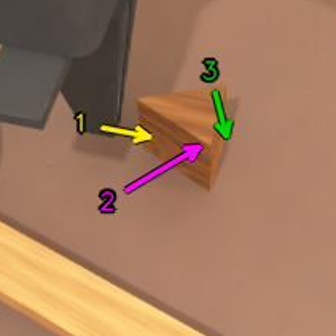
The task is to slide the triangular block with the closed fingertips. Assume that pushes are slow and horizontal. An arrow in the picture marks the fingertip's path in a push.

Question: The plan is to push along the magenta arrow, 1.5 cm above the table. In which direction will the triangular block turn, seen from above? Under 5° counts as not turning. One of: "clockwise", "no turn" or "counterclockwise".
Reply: counterclockwise
